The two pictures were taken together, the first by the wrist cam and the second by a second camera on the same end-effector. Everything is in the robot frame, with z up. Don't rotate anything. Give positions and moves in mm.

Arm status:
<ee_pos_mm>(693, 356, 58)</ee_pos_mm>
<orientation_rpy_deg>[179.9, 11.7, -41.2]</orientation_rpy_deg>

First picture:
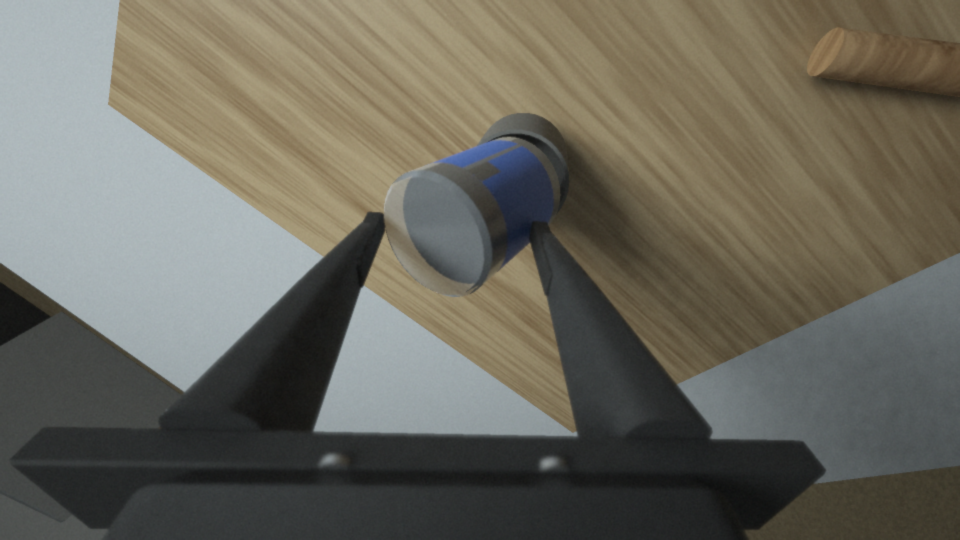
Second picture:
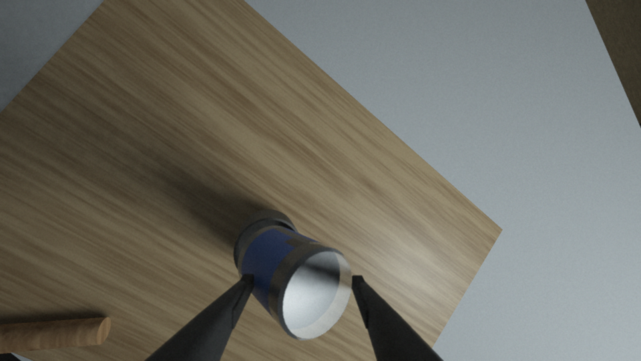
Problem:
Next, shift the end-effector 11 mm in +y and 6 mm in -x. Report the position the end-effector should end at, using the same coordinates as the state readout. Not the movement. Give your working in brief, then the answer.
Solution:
Now at (693, 356, 58)
Move by (-6, 11, 0)
x: 693 - 6 = 687
y: 356 + 11 = 367
z: 58 + 0 = 58
Answer: (687, 367, 58)
